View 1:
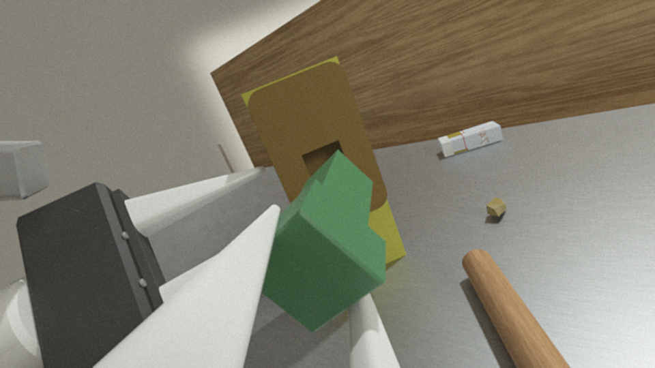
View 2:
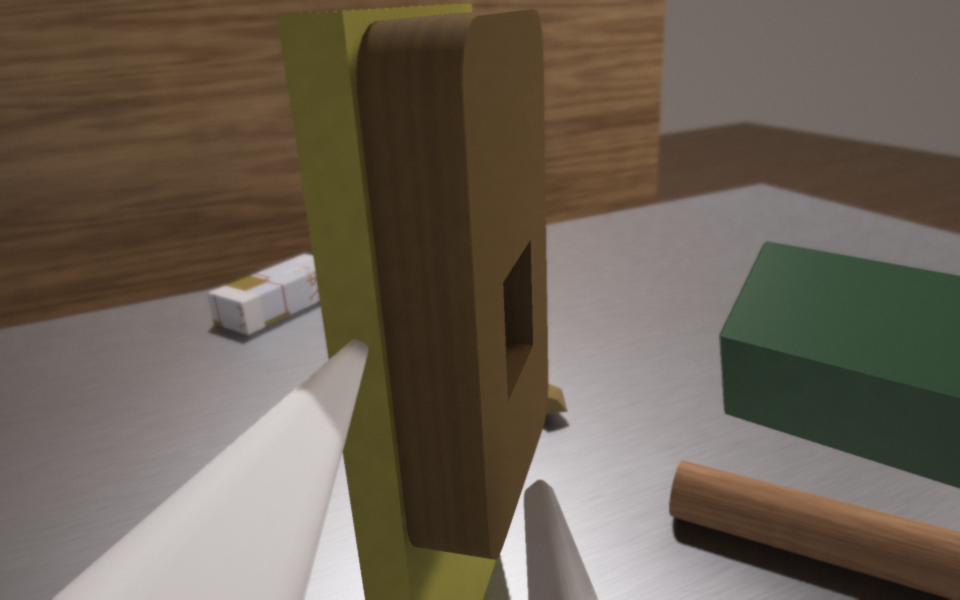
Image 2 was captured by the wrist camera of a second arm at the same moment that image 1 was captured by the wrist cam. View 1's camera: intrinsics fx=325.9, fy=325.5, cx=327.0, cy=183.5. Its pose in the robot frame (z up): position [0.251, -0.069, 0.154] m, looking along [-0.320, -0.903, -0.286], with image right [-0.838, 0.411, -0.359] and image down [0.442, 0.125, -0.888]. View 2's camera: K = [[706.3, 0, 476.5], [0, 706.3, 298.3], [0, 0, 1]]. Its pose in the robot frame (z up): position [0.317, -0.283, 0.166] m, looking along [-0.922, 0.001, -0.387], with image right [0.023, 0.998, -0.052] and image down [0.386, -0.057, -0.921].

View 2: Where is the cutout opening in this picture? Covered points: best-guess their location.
(519,317)
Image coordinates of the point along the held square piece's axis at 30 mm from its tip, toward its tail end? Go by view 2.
(909,370)
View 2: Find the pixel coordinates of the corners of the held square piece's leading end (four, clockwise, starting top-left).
(763,244), (762,323), (723,409), (718,335)
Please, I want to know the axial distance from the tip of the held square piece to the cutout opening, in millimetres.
46.8 mm
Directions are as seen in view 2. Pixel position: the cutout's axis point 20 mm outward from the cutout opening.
(610,323)
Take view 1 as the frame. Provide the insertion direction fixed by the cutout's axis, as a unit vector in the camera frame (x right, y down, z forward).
[-0.15, -0.25, 0.96]
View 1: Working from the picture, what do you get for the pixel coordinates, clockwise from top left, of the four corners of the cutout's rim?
(301,155), (338,139), (352,175), (316,190)
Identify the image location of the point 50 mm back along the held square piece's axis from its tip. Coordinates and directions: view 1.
(323,228)
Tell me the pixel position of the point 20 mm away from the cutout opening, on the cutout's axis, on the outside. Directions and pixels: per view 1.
(332,171)
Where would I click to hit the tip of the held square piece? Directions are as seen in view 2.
(743,328)
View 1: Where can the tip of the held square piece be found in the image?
(339,181)
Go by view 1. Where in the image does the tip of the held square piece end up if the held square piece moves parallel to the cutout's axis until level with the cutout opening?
(326,164)
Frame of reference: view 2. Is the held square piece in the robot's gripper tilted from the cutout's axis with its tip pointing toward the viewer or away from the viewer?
Away
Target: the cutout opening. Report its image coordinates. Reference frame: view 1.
(327,165)
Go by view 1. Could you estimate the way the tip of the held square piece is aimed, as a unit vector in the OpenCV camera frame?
[0.17, -0.41, 0.90]
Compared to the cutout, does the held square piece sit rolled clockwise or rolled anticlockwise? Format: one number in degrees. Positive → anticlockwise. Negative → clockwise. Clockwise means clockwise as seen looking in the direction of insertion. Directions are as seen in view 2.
27
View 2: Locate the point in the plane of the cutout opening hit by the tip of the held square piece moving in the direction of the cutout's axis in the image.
(519,314)
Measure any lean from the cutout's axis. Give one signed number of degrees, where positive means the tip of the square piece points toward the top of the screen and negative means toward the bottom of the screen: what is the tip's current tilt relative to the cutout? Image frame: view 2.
11
